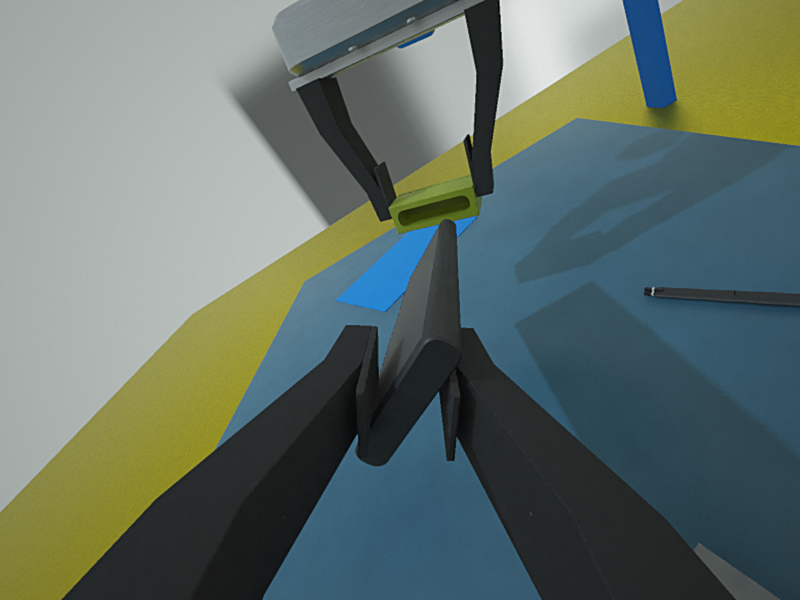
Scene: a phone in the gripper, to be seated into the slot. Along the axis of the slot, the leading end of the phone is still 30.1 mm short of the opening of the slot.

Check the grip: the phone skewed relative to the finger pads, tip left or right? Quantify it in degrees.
6 degrees right

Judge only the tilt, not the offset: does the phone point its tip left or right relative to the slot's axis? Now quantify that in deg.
2 degrees left

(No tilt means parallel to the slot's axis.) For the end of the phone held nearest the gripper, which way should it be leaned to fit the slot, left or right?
left

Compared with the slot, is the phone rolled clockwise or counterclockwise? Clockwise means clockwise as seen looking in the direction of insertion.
Counterclockwise

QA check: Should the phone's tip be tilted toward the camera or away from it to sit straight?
The tip should be tilted 12° toward the camera.

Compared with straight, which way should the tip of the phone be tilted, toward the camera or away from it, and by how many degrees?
Toward the camera, 12°

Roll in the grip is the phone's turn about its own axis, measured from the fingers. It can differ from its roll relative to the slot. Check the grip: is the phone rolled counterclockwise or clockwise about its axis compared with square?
Clockwise

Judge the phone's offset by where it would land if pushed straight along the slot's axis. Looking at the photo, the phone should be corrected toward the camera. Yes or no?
Yes

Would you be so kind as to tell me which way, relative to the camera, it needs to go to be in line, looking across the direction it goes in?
Toward the camera

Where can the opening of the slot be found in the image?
(432, 211)

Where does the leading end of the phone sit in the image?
(431, 254)

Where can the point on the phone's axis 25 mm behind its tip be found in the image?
(429, 268)

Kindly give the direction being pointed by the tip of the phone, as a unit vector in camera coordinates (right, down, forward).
[0.14, -0.41, 0.90]

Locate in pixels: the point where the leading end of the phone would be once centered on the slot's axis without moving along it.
(423, 230)

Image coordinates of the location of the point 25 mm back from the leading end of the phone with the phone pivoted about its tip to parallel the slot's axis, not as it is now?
(423, 276)

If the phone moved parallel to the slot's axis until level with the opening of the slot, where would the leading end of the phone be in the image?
(439, 234)
